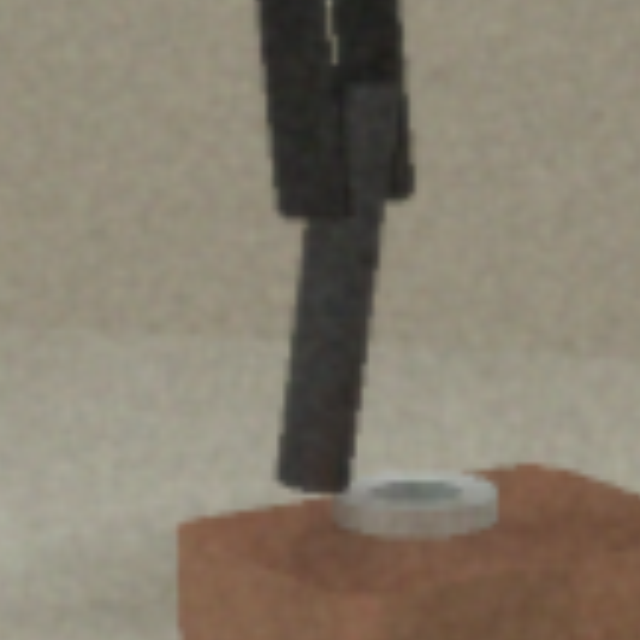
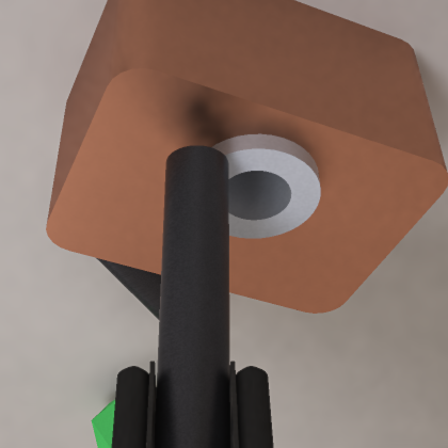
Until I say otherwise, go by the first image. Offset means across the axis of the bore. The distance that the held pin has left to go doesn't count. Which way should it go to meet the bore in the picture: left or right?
Right
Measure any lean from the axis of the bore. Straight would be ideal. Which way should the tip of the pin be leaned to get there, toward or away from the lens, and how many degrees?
Toward the lens, 6°
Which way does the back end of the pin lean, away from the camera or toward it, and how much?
Toward the camera, 6 degrees.
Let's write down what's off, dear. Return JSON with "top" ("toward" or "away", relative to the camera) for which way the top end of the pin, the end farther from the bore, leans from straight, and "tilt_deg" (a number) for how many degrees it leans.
{"top": "toward", "tilt_deg": 6}
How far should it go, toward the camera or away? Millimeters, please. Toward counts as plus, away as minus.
-3.3 mm
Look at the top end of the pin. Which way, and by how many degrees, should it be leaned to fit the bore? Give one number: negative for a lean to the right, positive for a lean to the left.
+7°
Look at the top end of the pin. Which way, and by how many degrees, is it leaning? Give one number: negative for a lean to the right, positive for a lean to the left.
-7°
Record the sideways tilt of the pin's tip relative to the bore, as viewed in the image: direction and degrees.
Left, 7°
